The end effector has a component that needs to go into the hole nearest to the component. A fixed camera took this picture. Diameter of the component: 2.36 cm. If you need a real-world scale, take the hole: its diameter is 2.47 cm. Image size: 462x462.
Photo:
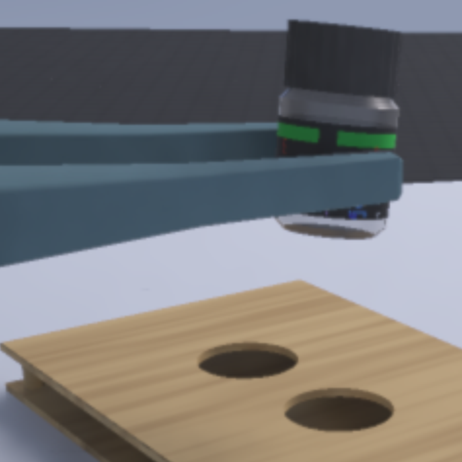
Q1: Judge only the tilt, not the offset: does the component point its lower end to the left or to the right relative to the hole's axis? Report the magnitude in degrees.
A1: Left, 5°
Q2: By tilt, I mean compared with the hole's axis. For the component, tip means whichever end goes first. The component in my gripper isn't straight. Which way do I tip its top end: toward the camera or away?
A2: Toward the camera.
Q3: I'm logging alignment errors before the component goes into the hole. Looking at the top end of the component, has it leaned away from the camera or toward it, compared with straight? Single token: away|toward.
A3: away
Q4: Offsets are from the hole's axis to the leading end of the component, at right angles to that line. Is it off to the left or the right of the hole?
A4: left
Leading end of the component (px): (329, 231)
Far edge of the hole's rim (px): (338, 387)
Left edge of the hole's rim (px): (283, 409)
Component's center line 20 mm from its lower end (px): (337, 128)
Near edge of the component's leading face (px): (329, 238)
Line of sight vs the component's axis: 82°
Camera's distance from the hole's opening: 26.5 cm
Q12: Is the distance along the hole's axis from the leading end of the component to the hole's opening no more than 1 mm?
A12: No
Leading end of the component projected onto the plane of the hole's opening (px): (330, 410)
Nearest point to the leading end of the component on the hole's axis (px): (338, 230)
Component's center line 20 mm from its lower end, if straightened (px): (328, 129)
